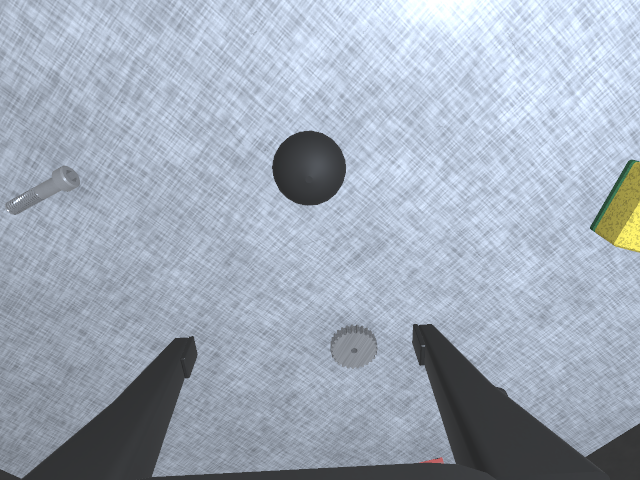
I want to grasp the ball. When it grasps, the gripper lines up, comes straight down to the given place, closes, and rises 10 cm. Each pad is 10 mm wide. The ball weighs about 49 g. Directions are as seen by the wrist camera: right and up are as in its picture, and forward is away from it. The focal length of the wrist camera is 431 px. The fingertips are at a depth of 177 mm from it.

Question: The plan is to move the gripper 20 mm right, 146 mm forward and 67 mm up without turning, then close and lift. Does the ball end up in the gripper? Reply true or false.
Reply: false

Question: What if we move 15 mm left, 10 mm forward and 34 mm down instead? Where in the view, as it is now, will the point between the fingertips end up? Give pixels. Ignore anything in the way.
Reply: (269, 413)

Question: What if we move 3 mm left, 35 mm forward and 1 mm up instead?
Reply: (300, 321)

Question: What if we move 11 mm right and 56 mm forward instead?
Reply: (327, 315)

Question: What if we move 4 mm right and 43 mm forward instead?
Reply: (315, 319)

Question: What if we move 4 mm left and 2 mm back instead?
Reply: (294, 340)

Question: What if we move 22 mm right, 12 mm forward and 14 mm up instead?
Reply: (354, 301)

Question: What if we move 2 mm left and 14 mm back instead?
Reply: (298, 347)

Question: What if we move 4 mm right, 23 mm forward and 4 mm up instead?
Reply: (313, 319)
